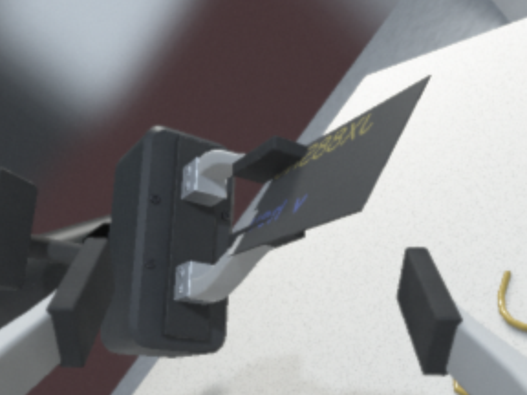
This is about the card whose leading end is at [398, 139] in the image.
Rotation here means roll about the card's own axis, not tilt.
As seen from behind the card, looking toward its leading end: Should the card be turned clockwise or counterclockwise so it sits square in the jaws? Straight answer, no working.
clockwise
